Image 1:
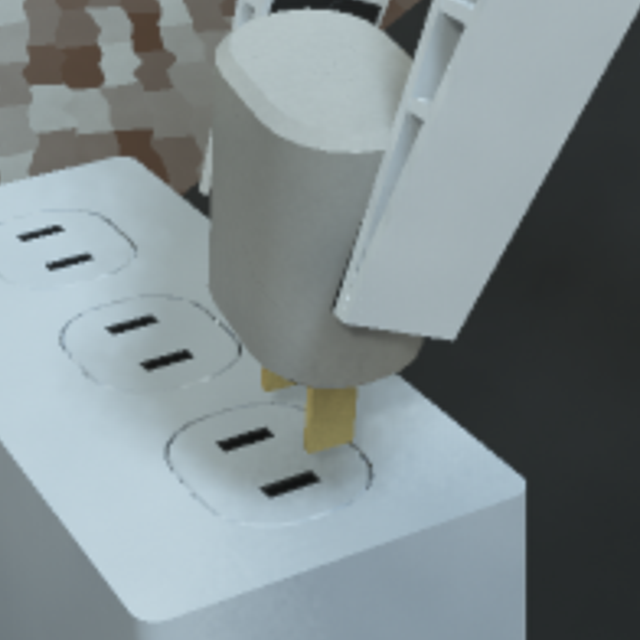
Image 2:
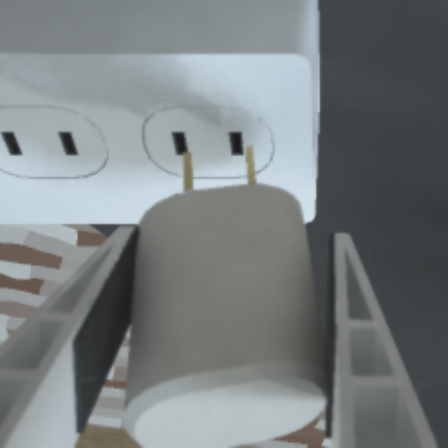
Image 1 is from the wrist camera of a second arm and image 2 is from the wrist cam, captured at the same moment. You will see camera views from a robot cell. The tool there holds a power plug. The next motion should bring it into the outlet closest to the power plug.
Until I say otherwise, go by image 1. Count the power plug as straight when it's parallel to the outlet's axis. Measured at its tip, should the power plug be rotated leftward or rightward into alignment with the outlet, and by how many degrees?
Rightward, 5°

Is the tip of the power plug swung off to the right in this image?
No.

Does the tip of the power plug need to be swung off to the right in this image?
Yes.

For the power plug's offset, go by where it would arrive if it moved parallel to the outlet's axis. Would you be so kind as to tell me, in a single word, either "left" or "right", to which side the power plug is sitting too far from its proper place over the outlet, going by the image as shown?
right

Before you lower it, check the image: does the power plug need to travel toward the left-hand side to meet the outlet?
Yes

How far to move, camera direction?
2 mm away from the camera.

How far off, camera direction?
2 mm too close to the camera.

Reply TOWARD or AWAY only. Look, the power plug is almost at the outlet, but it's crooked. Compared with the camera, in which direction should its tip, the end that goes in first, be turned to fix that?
TOWARD

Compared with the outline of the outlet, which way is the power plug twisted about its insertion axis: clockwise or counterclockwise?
It's twisted clockwise.
